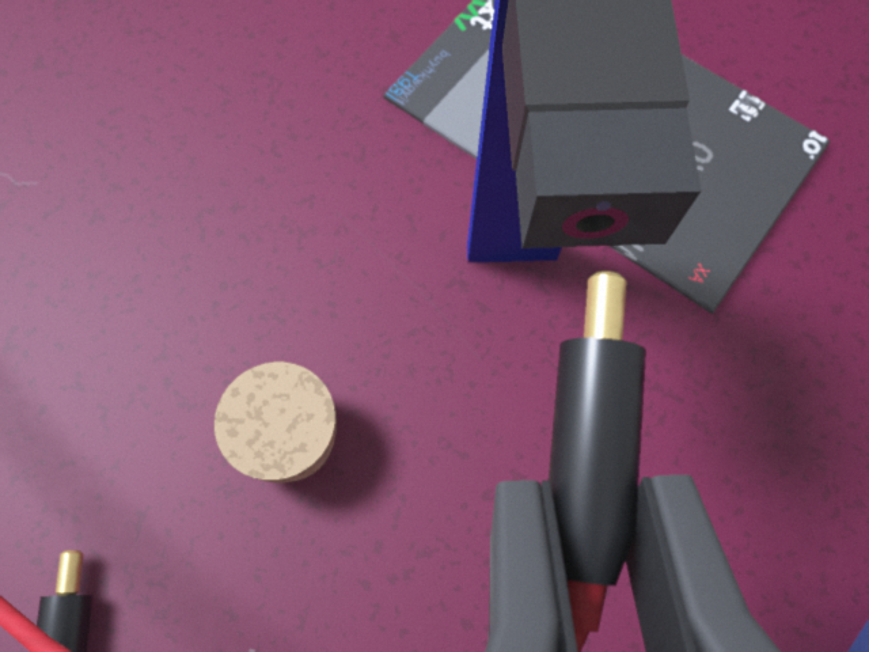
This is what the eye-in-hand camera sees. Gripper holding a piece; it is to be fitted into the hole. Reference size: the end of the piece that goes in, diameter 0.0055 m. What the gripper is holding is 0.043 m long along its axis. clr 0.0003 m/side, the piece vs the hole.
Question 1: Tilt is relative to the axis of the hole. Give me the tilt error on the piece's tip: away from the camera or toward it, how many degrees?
Toward the camera, 3°
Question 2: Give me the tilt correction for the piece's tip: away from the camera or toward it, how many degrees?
Away from the camera, 3°
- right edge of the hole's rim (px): (614, 220)
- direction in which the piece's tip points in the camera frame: [0.12, -0.96, 0.24]
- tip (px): (607, 276)
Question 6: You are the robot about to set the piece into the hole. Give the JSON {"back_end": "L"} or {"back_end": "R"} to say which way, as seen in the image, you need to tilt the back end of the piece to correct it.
{"back_end": "R"}
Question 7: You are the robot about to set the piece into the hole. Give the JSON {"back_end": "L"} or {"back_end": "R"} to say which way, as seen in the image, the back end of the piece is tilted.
{"back_end": "L"}
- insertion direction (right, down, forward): [-0.04, -0.94, 0.34]
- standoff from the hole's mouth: 10 mm
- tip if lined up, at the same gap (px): (602, 284)
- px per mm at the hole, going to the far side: 2.9
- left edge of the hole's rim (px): (575, 226)
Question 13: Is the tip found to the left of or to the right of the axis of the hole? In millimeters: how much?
right, 1 mm
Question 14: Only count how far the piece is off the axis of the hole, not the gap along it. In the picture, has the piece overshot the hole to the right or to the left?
It has overshot to the right.
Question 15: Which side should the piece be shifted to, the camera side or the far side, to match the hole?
The far side, 3 mm.
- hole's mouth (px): (595, 223)
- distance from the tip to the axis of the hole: 3 mm
